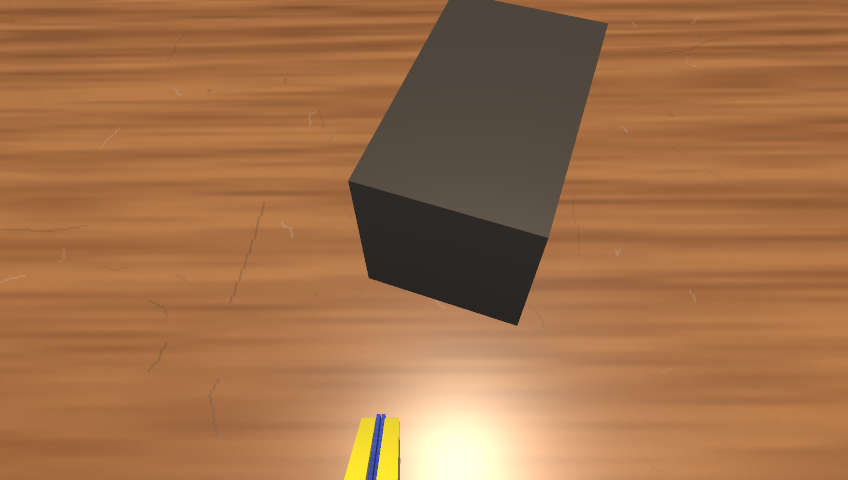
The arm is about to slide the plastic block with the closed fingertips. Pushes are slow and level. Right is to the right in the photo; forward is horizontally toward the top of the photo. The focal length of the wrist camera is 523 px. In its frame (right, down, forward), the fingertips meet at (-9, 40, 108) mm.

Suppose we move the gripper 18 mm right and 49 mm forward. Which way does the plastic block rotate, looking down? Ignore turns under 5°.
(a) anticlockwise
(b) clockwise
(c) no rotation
c

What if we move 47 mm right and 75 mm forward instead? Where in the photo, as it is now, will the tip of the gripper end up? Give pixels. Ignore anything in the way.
(557, 155)

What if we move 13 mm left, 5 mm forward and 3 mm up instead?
(321, 405)

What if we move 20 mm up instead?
(373, 407)
